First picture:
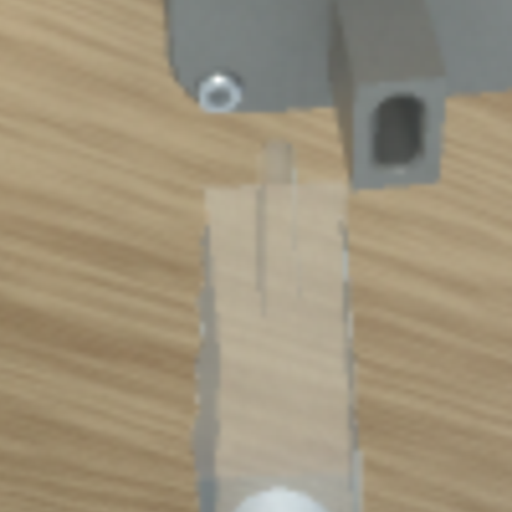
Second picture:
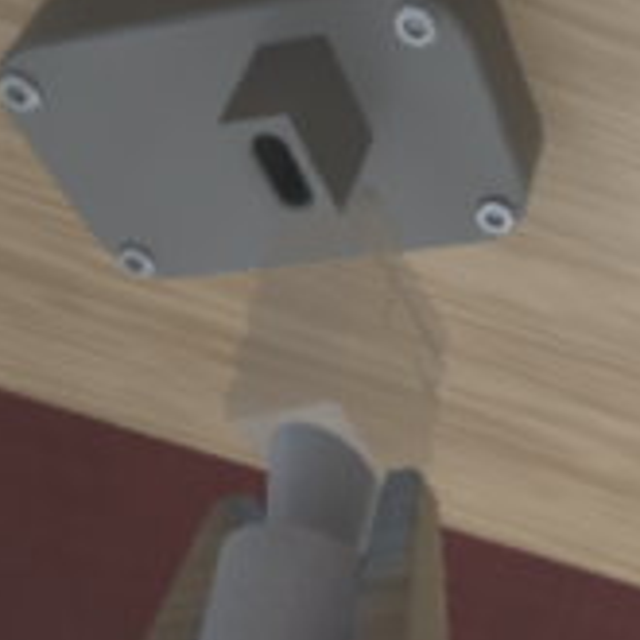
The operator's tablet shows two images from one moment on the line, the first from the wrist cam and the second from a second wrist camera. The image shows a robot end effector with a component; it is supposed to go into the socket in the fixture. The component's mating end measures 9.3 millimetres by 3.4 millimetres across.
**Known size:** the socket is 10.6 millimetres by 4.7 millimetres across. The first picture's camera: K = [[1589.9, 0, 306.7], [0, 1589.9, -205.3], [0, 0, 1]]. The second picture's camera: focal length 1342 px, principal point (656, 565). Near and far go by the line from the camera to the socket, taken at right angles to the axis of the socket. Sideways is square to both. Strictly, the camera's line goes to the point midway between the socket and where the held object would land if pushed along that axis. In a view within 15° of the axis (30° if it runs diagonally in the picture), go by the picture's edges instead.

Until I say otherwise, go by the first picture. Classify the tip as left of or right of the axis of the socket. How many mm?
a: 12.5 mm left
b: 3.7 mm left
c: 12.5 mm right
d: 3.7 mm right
a

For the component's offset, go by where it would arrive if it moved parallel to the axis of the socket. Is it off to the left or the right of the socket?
left
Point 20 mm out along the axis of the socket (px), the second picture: (230, 282)
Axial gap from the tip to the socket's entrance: 6.4 mm
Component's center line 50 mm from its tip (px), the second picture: (312, 552)
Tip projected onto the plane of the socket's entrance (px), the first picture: (270, 126)
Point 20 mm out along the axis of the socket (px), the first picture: (437, 293)
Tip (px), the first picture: (278, 173)

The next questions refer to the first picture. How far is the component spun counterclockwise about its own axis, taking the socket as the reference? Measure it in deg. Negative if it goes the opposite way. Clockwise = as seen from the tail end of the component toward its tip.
2
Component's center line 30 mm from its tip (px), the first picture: (280, 441)
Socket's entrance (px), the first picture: (398, 135)

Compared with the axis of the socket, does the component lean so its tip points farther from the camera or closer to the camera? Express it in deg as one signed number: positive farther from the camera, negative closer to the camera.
4

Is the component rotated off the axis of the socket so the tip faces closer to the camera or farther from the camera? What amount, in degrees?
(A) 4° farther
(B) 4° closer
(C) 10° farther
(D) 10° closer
A

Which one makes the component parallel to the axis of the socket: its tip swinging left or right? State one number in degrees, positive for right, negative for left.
-6
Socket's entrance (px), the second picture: (280, 172)

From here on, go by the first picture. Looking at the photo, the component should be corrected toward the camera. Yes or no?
No
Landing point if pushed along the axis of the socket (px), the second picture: (388, 179)
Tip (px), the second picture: (375, 213)

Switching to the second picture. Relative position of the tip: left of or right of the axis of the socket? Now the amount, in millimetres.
Right, 11.8 mm
